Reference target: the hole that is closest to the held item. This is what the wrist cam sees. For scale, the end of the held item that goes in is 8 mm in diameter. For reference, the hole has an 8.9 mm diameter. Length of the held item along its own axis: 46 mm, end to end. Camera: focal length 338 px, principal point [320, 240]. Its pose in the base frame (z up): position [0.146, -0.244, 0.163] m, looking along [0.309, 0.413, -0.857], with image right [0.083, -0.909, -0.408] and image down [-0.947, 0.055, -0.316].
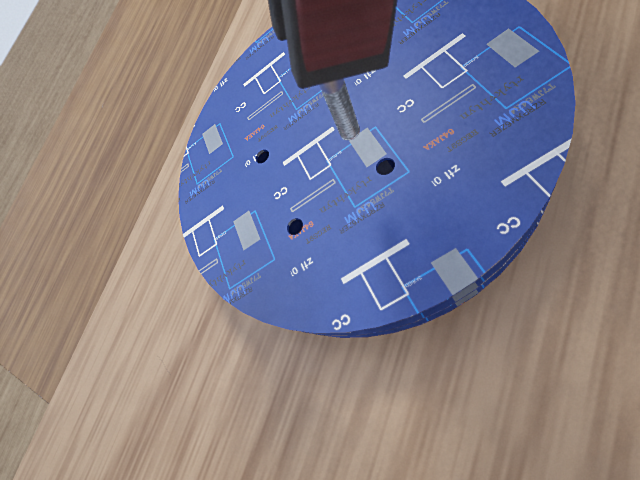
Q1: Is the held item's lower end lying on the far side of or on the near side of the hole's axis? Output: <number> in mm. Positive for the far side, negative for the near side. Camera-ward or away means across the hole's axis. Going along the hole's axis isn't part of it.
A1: -1
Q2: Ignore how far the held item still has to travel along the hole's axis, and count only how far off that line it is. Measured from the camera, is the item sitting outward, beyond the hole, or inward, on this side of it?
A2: Inward
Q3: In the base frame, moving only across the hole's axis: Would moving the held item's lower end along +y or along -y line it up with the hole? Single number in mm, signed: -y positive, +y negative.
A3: +5
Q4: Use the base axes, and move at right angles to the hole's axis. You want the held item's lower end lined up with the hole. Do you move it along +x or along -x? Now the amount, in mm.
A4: 3 mm +x
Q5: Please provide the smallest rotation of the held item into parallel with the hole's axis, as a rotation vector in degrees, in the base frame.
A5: [-6, -2, 0]
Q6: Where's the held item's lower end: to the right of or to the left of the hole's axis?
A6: Left
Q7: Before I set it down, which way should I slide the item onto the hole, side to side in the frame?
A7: Right
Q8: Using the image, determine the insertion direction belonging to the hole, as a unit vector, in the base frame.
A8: [0.00, 0.00, -1.00]
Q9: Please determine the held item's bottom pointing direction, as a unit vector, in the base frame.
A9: [-0.03, 0.10, -0.99]
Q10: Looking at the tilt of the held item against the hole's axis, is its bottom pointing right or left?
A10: Left
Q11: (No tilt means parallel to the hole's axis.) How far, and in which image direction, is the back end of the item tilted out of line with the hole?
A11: 6° to the right
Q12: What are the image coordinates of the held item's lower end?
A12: [350, 132]
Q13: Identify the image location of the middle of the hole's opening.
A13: [385, 166]
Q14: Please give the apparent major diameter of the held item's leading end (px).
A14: 21
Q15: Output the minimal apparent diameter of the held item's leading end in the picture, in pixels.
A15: 16
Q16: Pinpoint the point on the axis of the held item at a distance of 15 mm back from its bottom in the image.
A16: [339, 103]
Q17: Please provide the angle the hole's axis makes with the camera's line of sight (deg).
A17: 34
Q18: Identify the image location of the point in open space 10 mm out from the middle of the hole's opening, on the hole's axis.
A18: [379, 154]
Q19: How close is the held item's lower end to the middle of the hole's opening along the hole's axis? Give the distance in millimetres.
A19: 33 mm
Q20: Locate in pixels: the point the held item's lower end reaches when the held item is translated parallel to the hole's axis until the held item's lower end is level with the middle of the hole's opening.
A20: [373, 174]
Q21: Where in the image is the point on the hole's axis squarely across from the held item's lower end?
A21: [363, 121]
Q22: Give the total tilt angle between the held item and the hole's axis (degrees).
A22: 6
